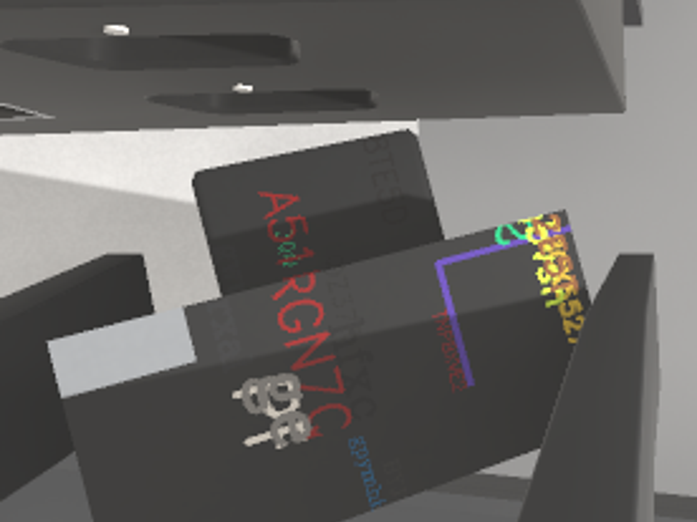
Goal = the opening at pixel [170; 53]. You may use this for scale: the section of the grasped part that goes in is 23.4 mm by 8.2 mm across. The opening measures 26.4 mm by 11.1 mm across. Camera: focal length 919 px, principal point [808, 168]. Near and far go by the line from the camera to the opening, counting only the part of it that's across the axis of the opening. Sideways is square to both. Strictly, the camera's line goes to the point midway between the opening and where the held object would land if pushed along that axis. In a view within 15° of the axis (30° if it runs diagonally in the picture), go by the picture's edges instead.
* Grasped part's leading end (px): [309, 154]
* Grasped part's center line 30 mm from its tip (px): [374, 400]
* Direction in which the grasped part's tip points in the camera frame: [-0.27, -0.96, 0.03]
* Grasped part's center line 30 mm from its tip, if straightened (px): [305, 414]
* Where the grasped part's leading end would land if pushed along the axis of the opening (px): [310, 75]

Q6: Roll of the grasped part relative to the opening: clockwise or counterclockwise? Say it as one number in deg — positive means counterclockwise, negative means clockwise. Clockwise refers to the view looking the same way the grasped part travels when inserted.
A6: -19

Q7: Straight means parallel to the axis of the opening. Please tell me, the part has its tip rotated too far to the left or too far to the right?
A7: Too far to the left.

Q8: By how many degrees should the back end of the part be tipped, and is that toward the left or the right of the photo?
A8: 14°, toward the left.

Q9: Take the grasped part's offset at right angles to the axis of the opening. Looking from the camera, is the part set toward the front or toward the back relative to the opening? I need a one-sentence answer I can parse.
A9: It is set toward the back.

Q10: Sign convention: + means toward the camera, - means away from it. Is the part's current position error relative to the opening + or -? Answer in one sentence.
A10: The error is -.
